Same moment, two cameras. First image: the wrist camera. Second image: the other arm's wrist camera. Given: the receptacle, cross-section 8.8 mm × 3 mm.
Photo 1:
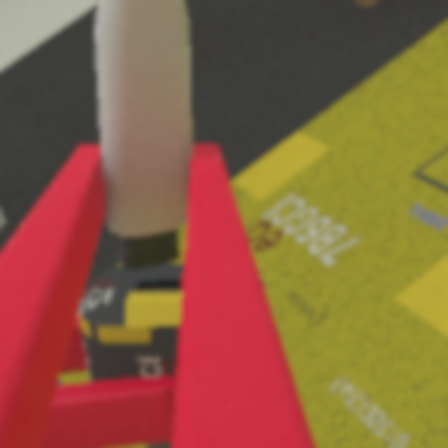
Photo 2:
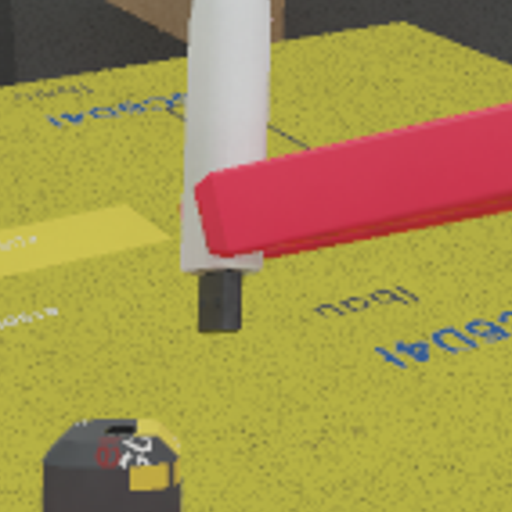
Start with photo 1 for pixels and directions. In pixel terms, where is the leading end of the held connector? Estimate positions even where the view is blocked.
[151, 262]
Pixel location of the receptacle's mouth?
[164, 285]
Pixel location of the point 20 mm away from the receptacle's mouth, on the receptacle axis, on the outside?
[147, 166]
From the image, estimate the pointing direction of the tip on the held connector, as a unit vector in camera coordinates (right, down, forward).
[0.01, 0.92, 0.40]
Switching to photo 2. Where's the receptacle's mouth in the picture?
[120, 430]
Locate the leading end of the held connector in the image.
[218, 332]
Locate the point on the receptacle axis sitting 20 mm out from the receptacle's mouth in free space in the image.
[117, 255]
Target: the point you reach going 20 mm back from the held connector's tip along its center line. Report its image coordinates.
[224, 160]
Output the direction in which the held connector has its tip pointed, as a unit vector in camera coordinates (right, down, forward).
[-0.04, 1.00, -0.01]
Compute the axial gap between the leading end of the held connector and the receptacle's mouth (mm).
11.0
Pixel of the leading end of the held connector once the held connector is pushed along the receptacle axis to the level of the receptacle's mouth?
[219, 427]
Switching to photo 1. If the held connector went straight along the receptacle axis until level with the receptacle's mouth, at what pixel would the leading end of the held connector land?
[161, 330]
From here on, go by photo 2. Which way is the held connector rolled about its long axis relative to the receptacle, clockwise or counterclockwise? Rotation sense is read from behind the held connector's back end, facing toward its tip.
Counterclockwise
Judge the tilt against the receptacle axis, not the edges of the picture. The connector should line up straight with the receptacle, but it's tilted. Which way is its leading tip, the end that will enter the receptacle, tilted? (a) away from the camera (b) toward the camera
b
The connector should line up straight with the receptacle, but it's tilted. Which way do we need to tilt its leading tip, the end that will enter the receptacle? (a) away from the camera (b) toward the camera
a
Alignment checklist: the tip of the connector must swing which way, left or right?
right
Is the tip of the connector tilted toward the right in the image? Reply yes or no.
no
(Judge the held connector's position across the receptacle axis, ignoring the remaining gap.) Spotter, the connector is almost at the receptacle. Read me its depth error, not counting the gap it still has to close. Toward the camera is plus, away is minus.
-1.2 mm
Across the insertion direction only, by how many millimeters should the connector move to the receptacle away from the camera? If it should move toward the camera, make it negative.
-1.2 mm
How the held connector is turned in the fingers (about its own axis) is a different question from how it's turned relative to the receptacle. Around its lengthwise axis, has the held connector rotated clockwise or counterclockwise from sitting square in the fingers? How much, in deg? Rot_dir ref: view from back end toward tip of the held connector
17 degrees counterclockwise
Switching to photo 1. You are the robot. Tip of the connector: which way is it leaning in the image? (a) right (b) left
b
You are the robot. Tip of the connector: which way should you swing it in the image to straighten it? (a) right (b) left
a
